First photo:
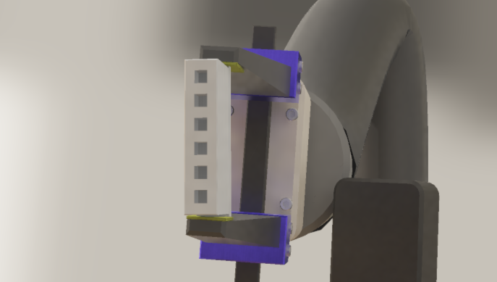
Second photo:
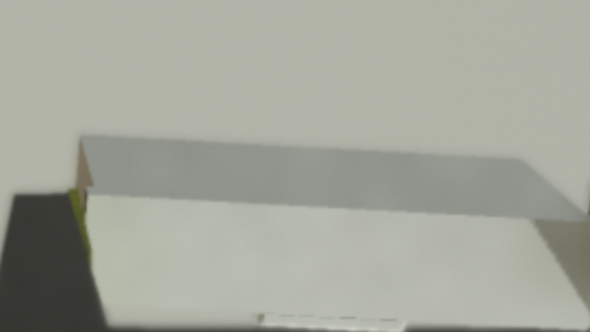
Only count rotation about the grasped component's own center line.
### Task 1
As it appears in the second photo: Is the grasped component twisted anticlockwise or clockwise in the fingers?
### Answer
clockwise
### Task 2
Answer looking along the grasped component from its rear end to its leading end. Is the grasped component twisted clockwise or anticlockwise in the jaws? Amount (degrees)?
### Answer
clockwise, 4°
